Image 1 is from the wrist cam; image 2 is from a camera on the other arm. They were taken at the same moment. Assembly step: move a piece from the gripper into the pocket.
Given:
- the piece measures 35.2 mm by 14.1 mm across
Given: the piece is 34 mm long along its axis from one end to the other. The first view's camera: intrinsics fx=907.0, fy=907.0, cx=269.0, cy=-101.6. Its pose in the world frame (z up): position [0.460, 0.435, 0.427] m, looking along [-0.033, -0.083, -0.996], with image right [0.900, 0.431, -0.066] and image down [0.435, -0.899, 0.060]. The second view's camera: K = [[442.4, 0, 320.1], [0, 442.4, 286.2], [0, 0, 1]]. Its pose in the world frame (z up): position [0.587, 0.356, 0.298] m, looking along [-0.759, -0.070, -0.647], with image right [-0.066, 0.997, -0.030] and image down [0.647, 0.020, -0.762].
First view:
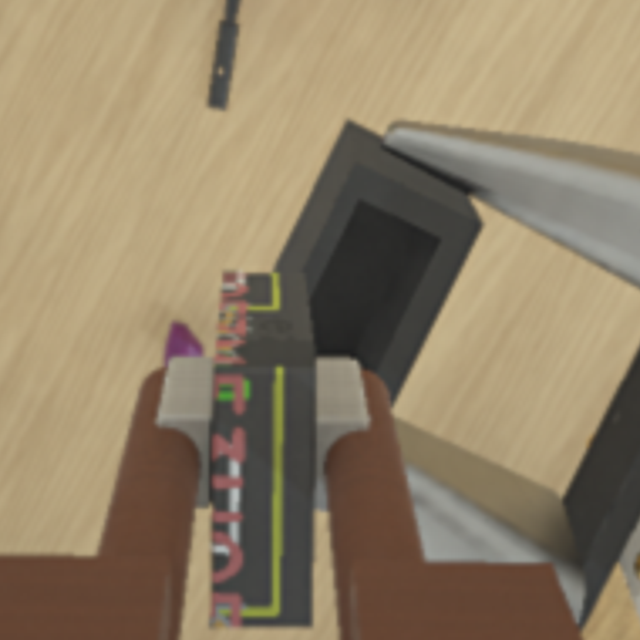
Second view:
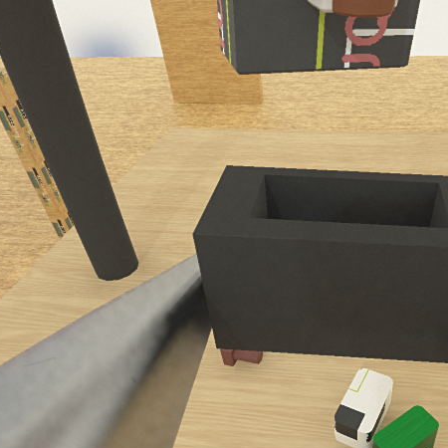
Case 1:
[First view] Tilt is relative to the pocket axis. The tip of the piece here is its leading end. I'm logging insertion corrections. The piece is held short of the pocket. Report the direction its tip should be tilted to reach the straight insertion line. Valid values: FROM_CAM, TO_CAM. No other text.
TO_CAM

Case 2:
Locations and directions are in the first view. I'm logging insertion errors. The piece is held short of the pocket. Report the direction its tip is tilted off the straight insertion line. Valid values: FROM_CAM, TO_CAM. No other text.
FROM_CAM

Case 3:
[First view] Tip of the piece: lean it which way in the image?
Right

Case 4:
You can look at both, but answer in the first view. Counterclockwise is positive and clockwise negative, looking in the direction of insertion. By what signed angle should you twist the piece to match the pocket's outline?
-25°

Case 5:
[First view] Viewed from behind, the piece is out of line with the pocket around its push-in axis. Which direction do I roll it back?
Clockwise
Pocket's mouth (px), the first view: (357, 306)
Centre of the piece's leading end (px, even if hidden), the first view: (262, 373)
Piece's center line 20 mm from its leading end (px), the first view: (262, 439)
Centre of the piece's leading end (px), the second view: (314, 60)
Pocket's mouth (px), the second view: (350, 199)
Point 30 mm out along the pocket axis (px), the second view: (362, 38)
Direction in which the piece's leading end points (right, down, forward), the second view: [-0.07, 0.73, 0.68]
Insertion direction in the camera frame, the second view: [-0.02, 0.75, 0.66]
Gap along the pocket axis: 22.4 mm
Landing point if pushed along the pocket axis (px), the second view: (313, 163)
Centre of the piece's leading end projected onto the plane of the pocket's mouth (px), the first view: (266, 311)

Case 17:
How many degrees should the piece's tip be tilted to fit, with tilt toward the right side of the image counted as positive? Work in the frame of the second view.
3°

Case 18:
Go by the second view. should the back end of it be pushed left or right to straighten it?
left
